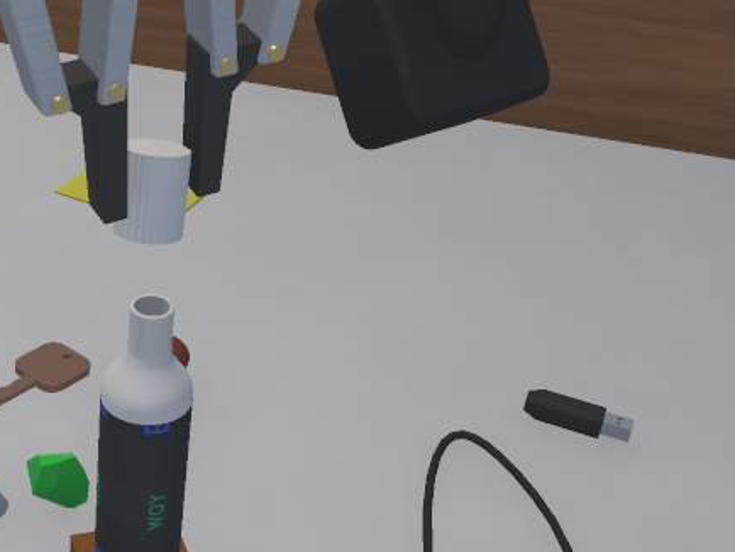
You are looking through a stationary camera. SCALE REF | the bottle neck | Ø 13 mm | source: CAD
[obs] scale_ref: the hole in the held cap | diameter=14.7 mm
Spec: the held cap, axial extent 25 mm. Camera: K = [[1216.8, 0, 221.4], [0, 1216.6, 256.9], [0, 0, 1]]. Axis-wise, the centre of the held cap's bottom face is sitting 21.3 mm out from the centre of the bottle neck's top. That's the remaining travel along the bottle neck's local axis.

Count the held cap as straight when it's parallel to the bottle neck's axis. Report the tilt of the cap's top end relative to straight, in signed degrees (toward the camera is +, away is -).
-11°

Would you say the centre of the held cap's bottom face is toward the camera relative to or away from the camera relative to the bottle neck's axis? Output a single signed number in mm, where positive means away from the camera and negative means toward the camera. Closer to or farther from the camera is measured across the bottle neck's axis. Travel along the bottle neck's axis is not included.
5.1

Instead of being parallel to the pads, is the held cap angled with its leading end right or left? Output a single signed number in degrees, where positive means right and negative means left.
-13

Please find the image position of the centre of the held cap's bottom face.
[147, 233]

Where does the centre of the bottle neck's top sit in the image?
[152, 306]

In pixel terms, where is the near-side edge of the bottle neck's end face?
[151, 318]

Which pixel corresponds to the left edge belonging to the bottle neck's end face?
[129, 304]

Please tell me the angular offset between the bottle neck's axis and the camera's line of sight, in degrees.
57°

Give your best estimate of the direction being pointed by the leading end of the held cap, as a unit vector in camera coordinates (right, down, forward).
[-0.11, 0.94, 0.33]

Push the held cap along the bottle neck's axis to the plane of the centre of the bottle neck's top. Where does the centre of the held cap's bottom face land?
[144, 296]
